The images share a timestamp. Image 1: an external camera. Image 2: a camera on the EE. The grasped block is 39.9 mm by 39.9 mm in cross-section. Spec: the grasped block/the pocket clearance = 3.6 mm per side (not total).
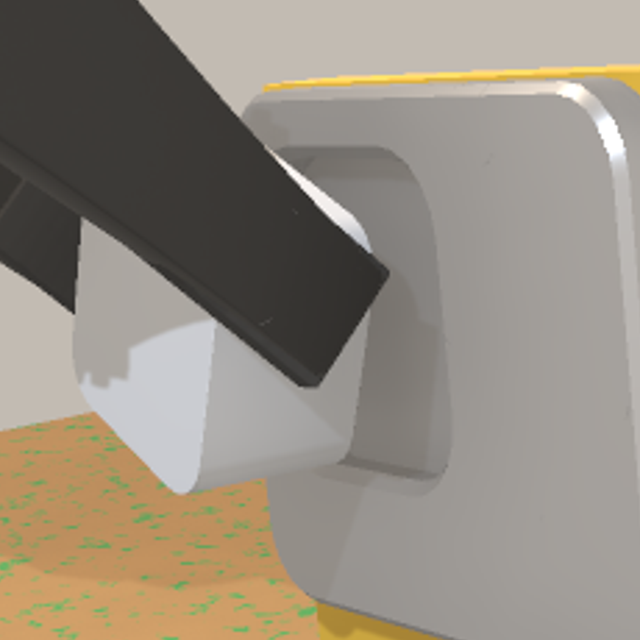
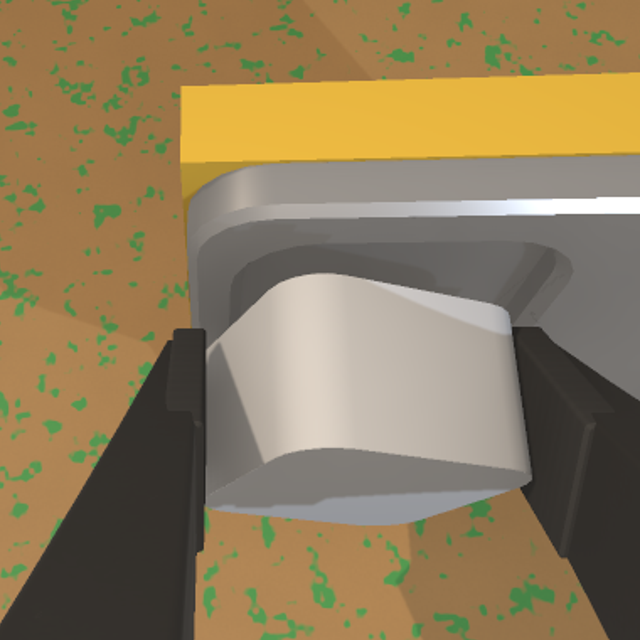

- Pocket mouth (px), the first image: x=348, y=318
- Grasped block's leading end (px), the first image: x=293, y=302
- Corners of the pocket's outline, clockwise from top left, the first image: x=253, y=158, x=420, y=160, x=451, y=492, x=285, y=457
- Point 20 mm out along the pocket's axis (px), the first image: x=229, y=338
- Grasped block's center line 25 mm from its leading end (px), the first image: x=142, y=326
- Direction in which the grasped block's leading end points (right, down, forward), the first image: [0.80, -0.15, 0.58]
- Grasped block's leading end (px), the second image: x=345, y=341
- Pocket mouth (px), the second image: x=382, y=319
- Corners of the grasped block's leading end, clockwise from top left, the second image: x=187, y=367, x=294, y=264, x=533, y=311, x=382, y=396
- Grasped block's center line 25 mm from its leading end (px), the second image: x=355, y=491
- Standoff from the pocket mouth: 5.3 mm
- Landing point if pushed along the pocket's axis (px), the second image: x=344, y=312
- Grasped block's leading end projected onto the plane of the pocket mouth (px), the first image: x=323, y=297
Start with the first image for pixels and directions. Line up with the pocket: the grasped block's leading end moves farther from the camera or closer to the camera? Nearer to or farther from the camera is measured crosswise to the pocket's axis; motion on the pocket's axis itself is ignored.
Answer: Closer
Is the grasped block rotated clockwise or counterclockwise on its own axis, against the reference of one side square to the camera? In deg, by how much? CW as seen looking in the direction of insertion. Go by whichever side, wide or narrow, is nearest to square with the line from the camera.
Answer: Clockwise, 31°
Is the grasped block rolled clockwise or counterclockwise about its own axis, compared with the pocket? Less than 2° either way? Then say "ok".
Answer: Clockwise
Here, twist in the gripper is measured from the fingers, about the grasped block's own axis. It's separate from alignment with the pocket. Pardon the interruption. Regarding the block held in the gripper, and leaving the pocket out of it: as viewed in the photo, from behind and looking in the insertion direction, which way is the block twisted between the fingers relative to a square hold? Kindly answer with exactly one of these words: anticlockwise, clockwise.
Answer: clockwise
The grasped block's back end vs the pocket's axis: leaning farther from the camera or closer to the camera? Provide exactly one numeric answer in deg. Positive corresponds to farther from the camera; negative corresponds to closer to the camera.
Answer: 0
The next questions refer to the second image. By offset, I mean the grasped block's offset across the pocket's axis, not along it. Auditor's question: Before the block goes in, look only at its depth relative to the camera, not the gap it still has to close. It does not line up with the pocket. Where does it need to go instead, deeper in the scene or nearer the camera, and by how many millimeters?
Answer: Deeper in the scene, 4.0 mm
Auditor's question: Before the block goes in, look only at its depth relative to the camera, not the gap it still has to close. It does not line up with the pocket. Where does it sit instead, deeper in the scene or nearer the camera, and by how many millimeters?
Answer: Nearer the camera, 4.0 mm
